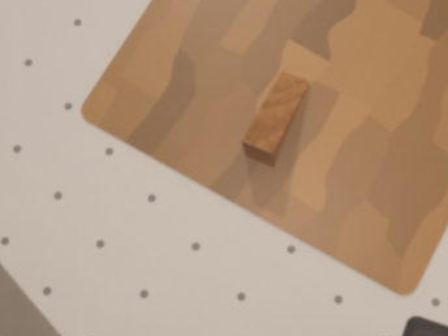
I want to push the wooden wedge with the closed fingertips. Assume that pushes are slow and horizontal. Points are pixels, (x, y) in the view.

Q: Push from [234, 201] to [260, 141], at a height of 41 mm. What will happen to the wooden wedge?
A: It slides along with almost no turn.

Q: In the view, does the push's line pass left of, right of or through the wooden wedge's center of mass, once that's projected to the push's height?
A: Through it

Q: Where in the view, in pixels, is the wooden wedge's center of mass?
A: [272, 125]
